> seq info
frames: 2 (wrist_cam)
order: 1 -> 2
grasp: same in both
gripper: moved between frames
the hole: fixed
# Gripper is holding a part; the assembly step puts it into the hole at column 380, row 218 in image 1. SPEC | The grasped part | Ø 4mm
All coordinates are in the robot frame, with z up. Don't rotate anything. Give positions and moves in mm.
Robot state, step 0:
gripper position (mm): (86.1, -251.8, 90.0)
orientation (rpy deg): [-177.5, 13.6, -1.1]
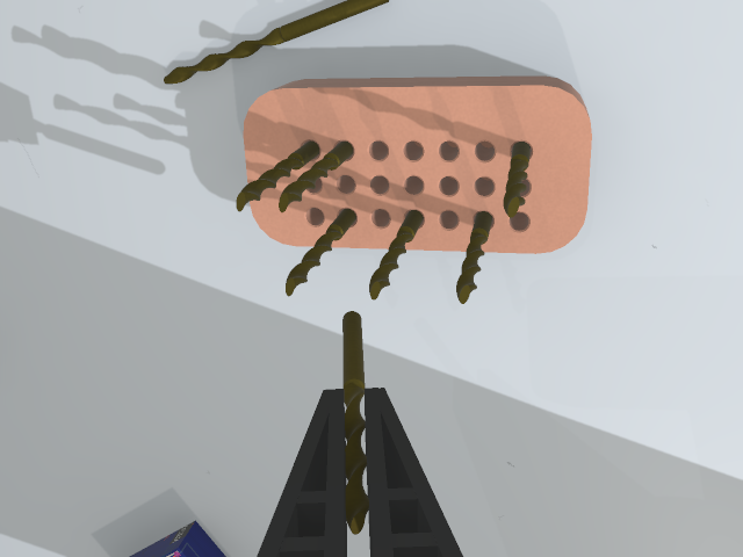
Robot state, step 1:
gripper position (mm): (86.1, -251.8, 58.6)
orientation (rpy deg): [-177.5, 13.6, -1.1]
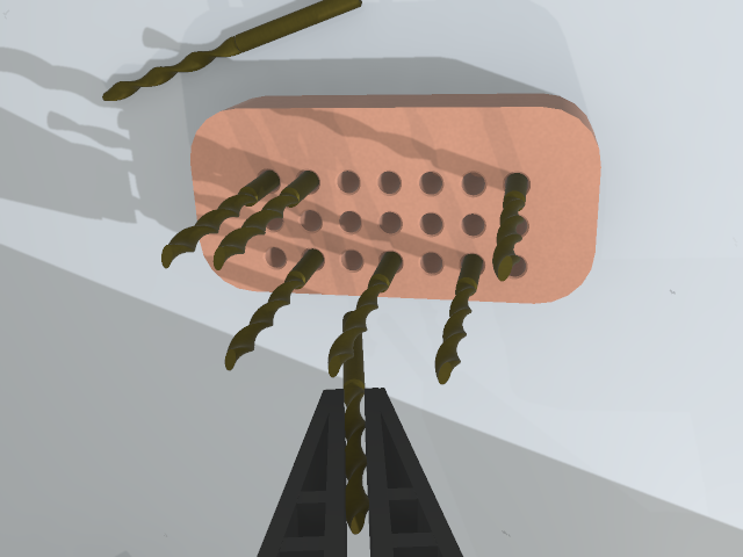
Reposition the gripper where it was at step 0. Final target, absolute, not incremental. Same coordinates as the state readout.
(86.1, -251.8, 90.0)
